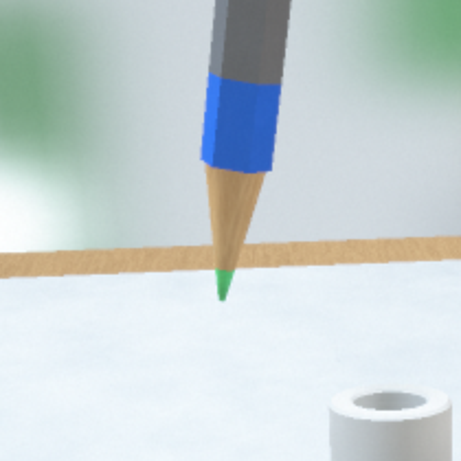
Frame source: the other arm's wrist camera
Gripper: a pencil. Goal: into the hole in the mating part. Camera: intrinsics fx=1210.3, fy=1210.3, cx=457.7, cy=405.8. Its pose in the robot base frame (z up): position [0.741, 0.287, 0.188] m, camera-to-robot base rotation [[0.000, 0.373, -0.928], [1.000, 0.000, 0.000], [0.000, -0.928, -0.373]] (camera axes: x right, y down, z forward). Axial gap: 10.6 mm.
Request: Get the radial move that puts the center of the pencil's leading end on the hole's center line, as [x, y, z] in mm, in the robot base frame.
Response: [4.9, 19.9, 0.5]

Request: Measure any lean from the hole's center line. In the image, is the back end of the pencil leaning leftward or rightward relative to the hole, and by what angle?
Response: Rightward, 9.0°

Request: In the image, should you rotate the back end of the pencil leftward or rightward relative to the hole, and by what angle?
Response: Leftward, 9.0°

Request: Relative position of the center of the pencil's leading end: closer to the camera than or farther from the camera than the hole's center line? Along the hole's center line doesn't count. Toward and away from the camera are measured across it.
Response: Farther

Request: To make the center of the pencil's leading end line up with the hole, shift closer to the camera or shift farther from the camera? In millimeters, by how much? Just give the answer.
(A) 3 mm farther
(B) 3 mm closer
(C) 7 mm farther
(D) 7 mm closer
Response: D

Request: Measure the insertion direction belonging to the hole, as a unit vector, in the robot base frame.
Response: [0.09, 0.00, -1.00]

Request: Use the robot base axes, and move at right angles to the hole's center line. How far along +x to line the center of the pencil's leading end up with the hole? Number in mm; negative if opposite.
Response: 5

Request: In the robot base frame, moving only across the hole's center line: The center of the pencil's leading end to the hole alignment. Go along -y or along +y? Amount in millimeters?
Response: +y, 20 mm

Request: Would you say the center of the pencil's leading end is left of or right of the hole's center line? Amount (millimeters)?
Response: Left, 19 mm

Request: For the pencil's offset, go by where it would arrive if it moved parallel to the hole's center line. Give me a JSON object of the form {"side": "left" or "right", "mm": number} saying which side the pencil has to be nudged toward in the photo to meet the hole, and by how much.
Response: {"side": "right", "mm": 19}

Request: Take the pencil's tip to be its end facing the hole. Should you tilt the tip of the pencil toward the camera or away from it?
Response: toward

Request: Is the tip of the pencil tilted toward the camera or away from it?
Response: away

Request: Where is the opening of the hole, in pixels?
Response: [390, 399]

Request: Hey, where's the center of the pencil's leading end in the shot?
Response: [221, 300]

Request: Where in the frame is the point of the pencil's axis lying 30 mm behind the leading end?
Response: [249, 37]

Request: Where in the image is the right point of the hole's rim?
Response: [427, 397]

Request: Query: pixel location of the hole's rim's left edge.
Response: [353, 400]

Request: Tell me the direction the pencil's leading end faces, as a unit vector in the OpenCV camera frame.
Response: [-0.17, 0.92, 0.35]

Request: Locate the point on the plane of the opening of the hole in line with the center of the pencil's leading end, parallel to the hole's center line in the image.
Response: [226, 387]

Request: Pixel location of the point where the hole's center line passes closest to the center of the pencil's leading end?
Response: [388, 309]
